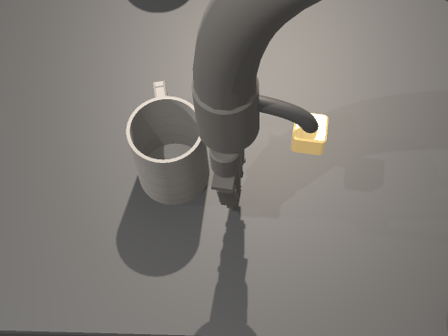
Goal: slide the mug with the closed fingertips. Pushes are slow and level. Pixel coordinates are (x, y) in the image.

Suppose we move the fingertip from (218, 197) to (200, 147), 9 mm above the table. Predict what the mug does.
It slides, and turns counterclockwise by about 45° (seen from above).
